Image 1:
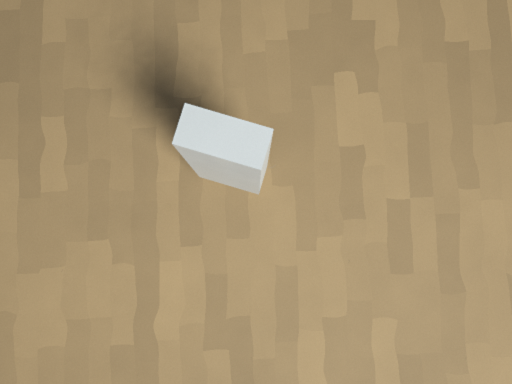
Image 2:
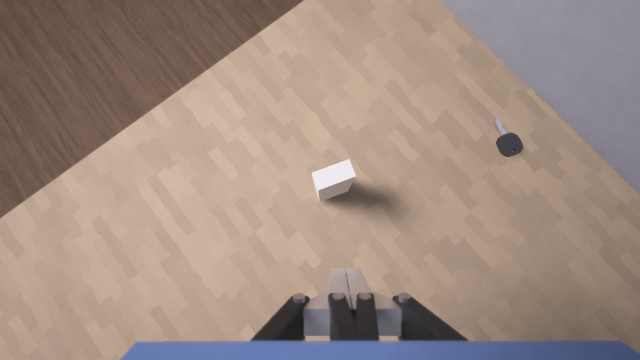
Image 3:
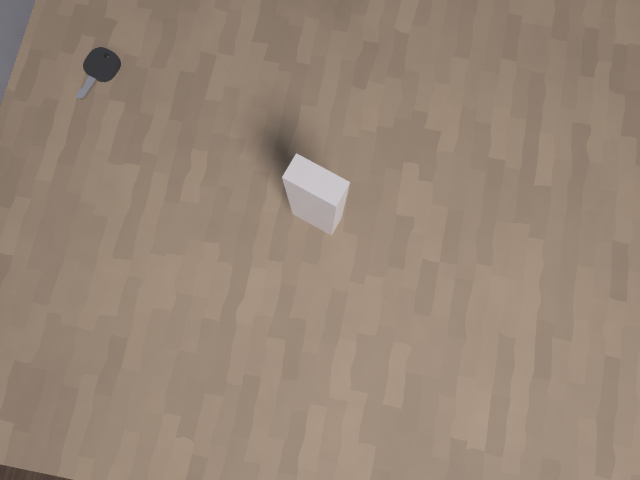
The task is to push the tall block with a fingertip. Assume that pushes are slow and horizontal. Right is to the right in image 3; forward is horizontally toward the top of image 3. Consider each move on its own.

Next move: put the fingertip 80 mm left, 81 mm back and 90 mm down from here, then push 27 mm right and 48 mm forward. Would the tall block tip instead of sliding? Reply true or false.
true

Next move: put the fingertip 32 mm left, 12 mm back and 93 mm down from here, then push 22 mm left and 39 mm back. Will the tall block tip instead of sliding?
Yes.

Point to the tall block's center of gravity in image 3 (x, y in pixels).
(316, 200)

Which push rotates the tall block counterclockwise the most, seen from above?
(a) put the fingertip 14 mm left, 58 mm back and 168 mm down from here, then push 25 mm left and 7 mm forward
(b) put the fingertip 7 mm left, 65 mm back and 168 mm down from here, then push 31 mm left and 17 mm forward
(b)

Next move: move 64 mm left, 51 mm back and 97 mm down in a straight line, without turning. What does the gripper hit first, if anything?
The tall block

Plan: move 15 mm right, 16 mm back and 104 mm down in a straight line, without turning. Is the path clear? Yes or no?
Yes
